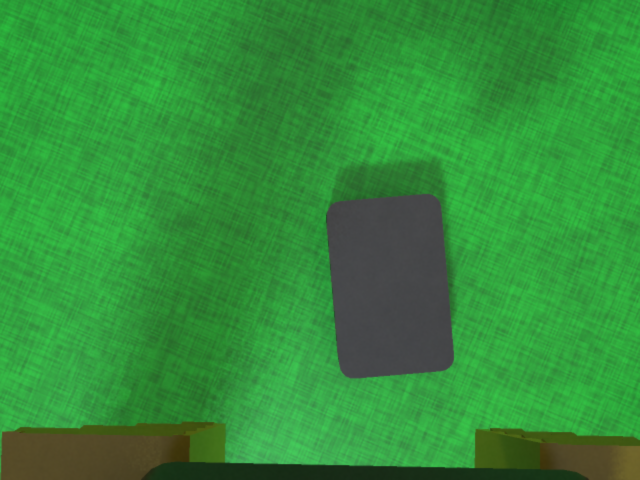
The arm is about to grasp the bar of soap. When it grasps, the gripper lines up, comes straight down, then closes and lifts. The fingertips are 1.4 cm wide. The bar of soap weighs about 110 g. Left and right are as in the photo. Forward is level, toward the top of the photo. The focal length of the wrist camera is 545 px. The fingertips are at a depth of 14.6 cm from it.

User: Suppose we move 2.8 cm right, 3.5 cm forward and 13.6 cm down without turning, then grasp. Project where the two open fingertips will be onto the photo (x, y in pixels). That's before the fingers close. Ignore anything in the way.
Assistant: (323, 283) and (453, 285)

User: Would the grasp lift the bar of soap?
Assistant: Yes
